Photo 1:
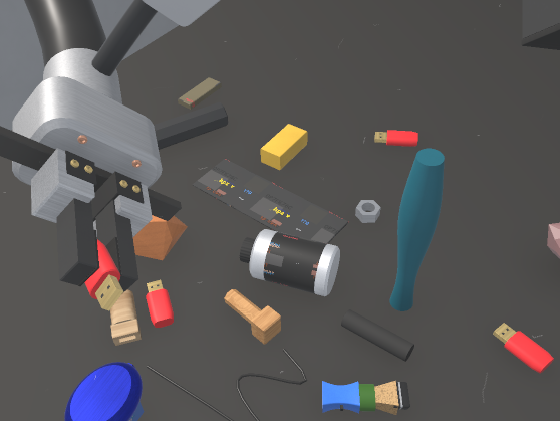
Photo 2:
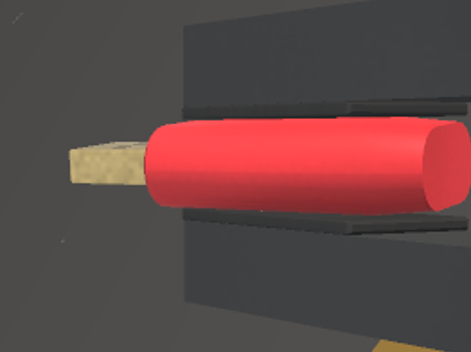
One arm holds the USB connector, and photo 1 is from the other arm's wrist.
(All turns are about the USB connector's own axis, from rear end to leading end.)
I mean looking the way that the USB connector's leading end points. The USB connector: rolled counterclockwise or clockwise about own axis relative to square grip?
counterclockwise

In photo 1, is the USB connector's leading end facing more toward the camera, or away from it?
toward

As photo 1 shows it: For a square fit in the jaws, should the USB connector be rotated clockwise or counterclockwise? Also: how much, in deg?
counterclockwise, 5°
